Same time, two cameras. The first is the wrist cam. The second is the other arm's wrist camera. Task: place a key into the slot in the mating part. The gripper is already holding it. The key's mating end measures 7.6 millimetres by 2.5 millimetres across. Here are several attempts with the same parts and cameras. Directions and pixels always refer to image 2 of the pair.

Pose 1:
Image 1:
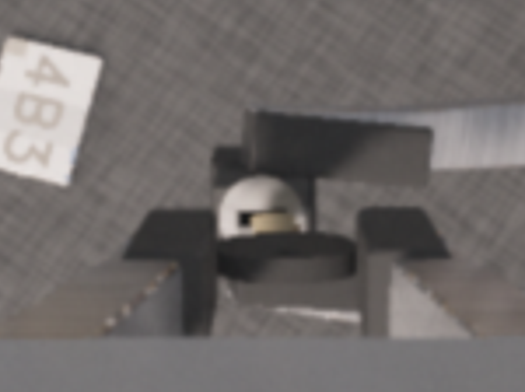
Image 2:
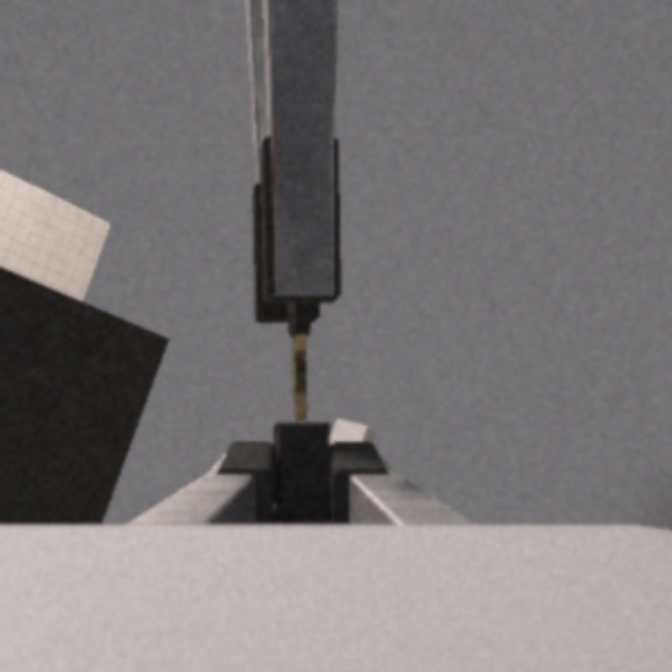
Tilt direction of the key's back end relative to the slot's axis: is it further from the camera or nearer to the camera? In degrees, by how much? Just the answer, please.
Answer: 4° nearer

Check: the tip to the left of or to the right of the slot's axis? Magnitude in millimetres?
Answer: 0.0 mm

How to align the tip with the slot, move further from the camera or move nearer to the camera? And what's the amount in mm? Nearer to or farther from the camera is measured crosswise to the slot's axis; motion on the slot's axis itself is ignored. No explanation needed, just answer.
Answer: 2.1 mm further

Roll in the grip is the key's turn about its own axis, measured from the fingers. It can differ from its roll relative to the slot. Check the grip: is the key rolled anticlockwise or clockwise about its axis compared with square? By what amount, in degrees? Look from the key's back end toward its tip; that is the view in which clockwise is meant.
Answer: 0°

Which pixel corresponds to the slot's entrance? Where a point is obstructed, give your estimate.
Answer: (300, 422)

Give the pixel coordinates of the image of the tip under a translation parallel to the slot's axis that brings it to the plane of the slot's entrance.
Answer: (300, 422)

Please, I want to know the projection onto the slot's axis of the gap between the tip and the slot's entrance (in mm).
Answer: 0.5

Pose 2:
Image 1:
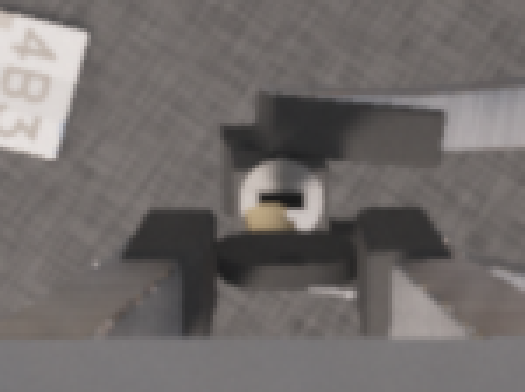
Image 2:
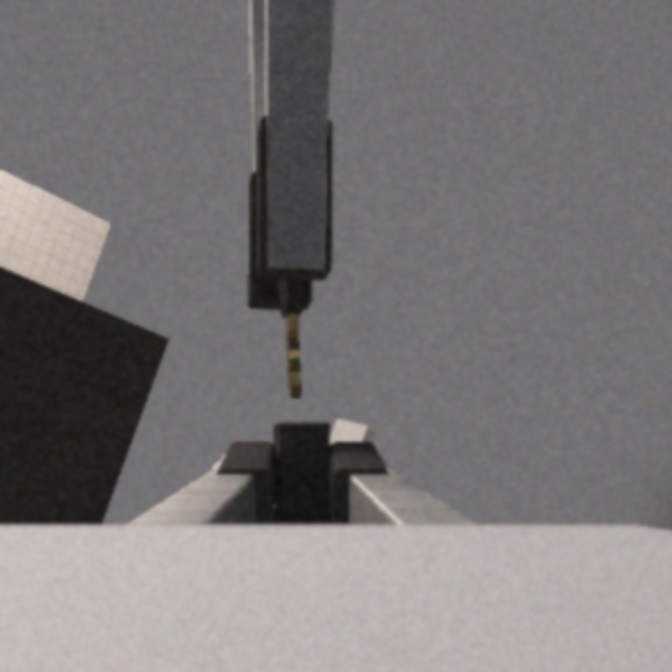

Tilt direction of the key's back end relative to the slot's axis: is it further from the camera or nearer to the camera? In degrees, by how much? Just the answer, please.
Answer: 3° nearer

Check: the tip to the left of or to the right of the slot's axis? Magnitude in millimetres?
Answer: 1.0 mm left

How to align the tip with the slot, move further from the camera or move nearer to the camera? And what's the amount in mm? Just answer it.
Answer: 2.7 mm nearer

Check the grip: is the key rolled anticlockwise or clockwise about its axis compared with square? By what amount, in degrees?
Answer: 0°

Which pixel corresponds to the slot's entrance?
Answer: (300, 422)

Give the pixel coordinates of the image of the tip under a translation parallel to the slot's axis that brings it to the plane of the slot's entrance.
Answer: (296, 423)

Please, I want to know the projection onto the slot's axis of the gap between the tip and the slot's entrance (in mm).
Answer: 5.5

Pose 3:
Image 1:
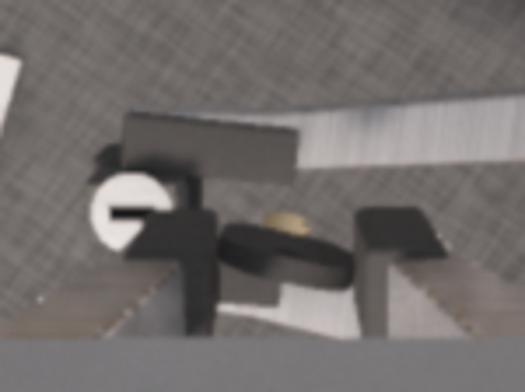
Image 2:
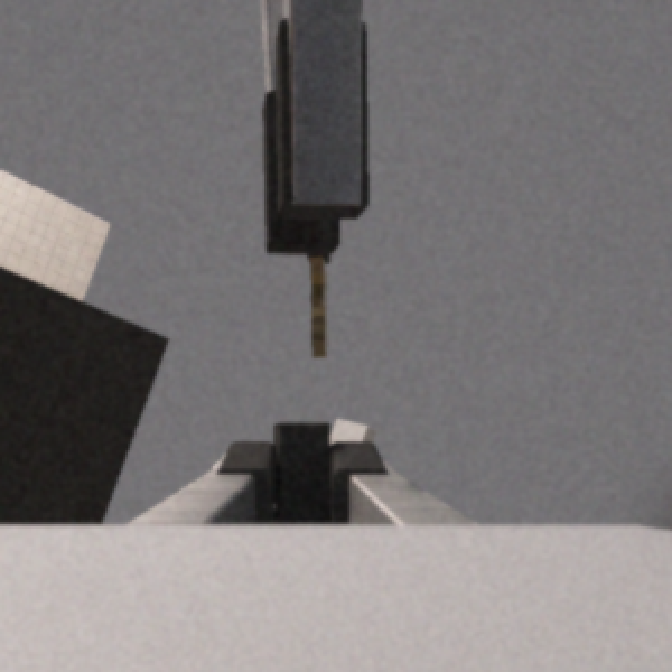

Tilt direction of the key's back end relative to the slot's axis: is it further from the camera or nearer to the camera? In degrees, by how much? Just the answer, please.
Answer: 0°

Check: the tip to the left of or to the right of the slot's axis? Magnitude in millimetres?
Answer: 4.2 mm right

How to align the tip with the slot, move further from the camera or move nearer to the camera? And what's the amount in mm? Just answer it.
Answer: 26.0 mm further

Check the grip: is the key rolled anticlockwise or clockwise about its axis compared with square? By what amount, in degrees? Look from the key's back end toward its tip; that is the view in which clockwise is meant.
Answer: 14° clockwise

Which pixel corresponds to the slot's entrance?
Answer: (300, 422)

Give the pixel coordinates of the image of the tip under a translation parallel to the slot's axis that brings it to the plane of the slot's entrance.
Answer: (321, 420)

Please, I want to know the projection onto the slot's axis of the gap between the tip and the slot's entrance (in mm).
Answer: 11.9
